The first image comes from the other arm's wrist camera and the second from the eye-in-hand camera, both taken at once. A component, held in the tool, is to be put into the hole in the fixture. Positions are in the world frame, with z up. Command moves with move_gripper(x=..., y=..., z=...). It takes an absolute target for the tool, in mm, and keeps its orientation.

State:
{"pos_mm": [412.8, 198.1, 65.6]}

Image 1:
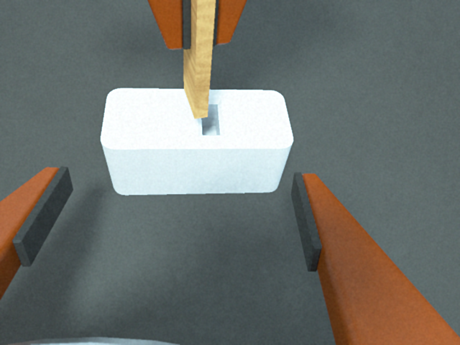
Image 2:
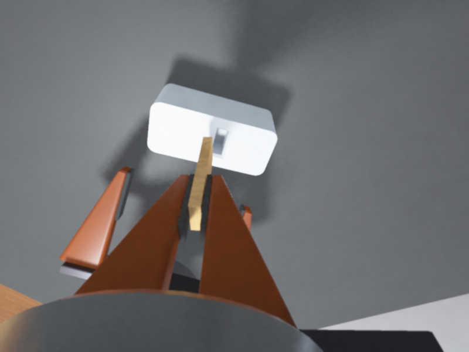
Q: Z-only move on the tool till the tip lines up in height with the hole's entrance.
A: move_gripper(x=412.8, y=198.1, z=58.5)
